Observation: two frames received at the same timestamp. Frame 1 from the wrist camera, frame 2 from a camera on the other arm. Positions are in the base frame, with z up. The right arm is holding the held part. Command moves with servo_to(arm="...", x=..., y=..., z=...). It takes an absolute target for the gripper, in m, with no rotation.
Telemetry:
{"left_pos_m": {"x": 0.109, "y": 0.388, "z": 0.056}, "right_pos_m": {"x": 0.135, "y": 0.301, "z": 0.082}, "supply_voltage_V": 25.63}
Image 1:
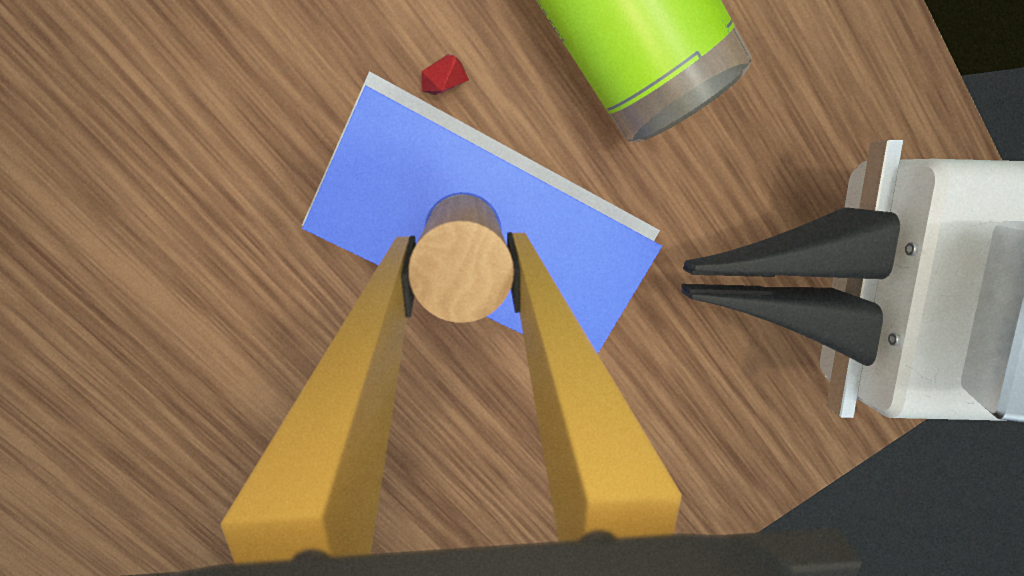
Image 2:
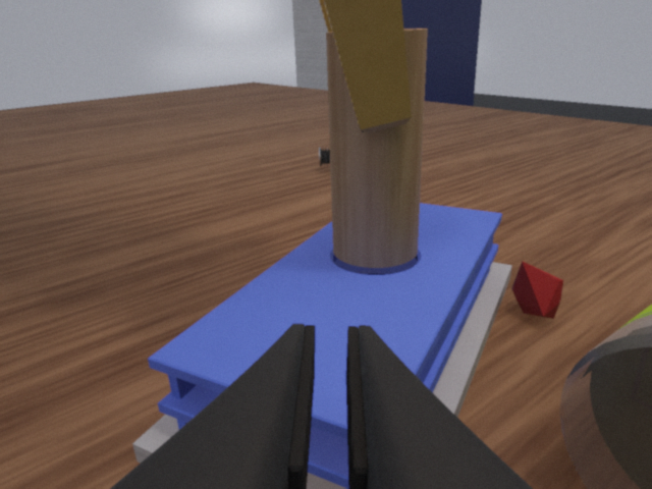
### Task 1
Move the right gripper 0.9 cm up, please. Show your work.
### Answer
Now at {"x": 0.135, "y": 0.301, "z": 0.082}
Move by {"x": 0.000, "y": 0.000, "z": 0.009}
x: 0.135 + 0.000 = 0.135
y: 0.301 + 0.000 = 0.301
z: 0.082 + 0.009 = 0.091
Answer: servo_to(arm="right", x=0.135, y=0.301, z=0.091)
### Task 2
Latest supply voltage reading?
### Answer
25.63 V
